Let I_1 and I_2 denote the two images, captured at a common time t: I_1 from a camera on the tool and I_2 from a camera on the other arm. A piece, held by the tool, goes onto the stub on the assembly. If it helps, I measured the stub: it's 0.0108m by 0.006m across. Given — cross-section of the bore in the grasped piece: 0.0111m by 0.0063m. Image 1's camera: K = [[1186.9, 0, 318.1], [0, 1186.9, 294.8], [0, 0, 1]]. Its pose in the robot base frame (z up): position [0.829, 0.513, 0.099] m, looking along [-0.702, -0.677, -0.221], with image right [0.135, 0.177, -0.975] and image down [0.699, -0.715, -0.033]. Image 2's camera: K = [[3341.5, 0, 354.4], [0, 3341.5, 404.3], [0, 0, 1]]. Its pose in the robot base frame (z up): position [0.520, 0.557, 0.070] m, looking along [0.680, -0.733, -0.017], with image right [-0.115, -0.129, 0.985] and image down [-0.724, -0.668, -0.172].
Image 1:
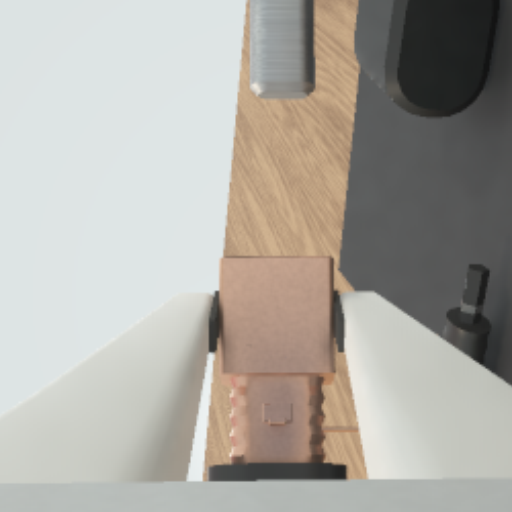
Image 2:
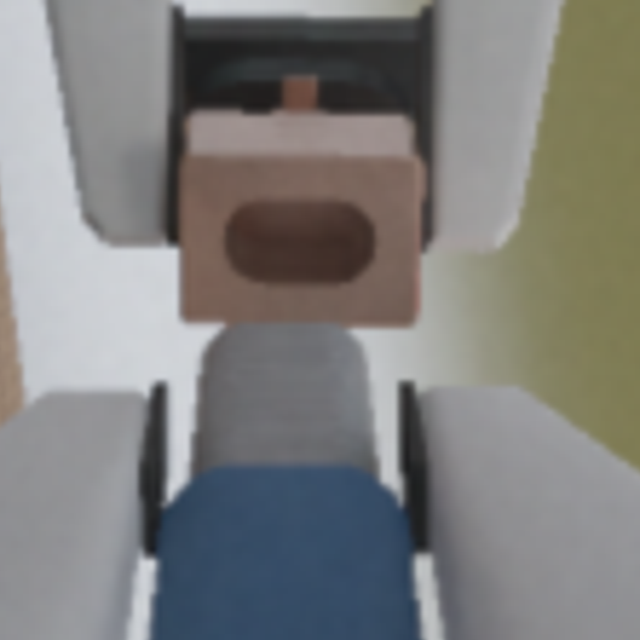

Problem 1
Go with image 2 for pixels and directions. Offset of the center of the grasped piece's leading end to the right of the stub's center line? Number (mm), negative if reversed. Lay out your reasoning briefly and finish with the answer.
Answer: Leading end at [299, 241], stub at [283, 363]
Gap along the axis ≈ 29.6 mm
Pushed straight on, it lands at [302, 331]
Its miss has a component of 19.3 px to the right
Scale that way ≈ 15.73 px/mm
Offset = 19.3 / 15.73 = 1.2 mm
Final answer: 1.2
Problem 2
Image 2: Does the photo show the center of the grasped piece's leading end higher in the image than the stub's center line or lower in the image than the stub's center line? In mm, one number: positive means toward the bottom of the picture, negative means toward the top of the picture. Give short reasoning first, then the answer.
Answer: Leading end at [299, 241], stub at [283, 363]
Gap along the axis ≈ 29.6 mm
Pushed straight on, it lands at [302, 331]
Its miss has a component of 32.2 px toward the top of the picture
Scale that way ≈ 15.33 px/mm
Offset = 32.2 / 15.33 = 2.1 mm
Final answer: -2.1
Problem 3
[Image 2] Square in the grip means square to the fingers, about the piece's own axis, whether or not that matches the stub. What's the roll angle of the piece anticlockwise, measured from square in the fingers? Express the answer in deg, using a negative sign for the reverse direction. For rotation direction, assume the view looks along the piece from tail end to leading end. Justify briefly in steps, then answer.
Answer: Across its leading end, its midline runs from [177, 239] to [421, 243]
Square in the fingers, that would run from [177, 239] to [421, 243]
So it's rolled about 0°
Final answer: 0
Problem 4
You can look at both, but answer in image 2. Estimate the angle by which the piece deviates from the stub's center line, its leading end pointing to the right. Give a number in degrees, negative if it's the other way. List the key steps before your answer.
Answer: Leading end at [299, 241]
50 mm back along its center line: [296, 130]
If it were straight, that would be at [296, 130]
The difference has a component of 0.0 px to the left
At about 11.55 px/mm, that's 0.0 / 11.55 = 0.0 mm
Its tail end leans asin(0.0 / 50) = 0° that way
Final answer: 0
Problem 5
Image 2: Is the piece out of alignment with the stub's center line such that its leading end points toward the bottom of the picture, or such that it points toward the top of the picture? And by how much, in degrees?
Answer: 0°
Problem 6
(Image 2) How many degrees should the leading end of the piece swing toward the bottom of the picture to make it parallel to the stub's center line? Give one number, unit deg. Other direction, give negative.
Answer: 0
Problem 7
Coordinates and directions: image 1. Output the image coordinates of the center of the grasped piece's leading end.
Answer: [276, 265]
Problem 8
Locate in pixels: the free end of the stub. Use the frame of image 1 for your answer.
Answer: [282, 95]
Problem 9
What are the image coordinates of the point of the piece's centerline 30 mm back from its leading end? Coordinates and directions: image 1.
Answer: [277, 456]
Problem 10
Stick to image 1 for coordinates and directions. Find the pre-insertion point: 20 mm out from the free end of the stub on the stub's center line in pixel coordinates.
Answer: [283, 211]
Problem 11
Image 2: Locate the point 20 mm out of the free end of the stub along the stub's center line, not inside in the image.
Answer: [283, 298]
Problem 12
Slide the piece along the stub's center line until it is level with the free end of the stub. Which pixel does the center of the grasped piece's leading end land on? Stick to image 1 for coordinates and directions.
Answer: [275, 90]
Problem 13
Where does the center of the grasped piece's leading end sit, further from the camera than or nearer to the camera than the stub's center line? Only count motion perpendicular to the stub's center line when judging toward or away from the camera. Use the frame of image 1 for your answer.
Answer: Nearer
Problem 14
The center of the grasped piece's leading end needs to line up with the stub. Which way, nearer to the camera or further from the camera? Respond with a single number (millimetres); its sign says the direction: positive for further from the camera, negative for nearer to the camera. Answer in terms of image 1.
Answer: 2.1
